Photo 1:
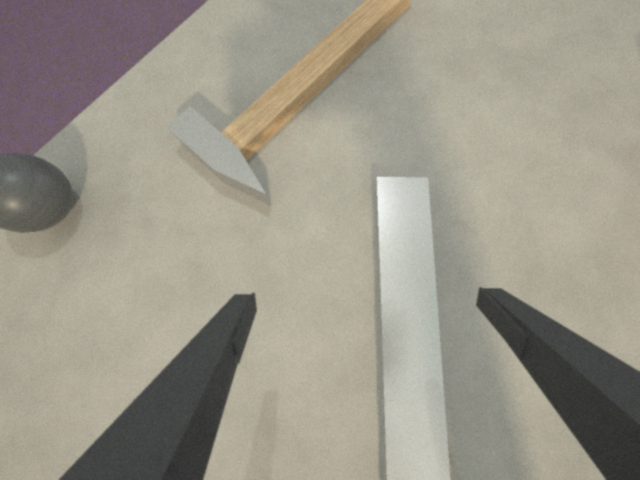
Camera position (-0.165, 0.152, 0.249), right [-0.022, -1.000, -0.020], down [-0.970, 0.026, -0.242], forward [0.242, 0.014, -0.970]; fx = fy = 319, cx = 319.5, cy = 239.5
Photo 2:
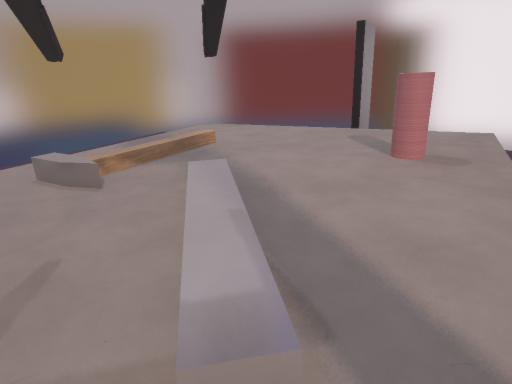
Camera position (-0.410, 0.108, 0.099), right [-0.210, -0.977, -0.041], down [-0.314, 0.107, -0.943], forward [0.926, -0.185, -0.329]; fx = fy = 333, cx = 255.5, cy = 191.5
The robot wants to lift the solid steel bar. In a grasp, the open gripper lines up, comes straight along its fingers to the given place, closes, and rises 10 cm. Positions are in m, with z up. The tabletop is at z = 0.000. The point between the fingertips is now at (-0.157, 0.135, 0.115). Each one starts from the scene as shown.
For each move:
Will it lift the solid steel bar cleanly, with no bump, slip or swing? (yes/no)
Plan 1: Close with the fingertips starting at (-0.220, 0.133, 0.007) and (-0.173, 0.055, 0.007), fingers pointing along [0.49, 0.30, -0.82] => no
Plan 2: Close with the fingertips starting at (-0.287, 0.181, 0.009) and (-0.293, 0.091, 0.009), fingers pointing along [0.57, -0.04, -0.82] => no
